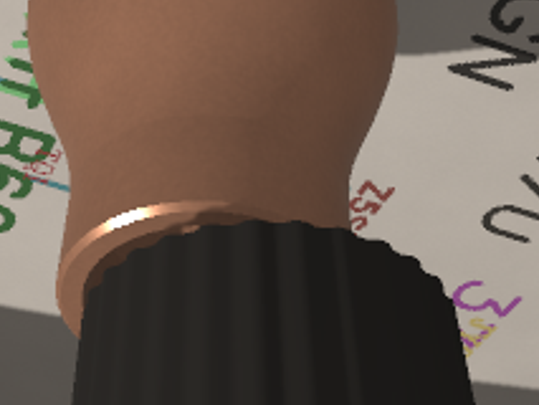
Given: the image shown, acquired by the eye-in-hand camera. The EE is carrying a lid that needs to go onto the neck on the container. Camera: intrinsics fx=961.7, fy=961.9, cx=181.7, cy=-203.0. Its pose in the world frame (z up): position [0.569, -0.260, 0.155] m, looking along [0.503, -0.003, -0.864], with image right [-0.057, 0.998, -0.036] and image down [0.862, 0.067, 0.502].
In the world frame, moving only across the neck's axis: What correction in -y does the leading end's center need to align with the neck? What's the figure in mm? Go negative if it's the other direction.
7.0
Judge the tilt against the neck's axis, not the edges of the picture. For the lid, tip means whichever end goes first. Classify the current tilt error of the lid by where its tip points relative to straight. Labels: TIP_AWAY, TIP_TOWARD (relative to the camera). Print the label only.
TIP_TOWARD
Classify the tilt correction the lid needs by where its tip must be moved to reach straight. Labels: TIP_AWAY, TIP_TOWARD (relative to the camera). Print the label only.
TIP_AWAY
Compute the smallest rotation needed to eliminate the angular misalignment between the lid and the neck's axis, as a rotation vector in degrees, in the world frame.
[0, -3, 0]
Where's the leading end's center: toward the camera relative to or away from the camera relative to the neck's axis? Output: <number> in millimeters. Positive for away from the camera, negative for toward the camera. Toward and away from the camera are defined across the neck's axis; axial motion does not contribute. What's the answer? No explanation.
-0.4
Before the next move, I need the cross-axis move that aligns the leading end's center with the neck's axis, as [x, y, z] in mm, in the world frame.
[1.1, -7.0, 0.0]
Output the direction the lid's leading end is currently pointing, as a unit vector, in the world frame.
[-0.05, -0.01, -1.00]
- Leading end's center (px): (267, 330)
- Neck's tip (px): (206, 306)
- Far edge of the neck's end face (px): (210, 388)
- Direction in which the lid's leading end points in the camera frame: [0.03, -0.54, 0.84]
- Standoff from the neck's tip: 3.1 mm
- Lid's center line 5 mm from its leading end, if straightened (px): (269, 375)
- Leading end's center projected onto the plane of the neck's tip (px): (266, 305)
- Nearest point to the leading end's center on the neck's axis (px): (206, 332)
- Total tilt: 3 degrees
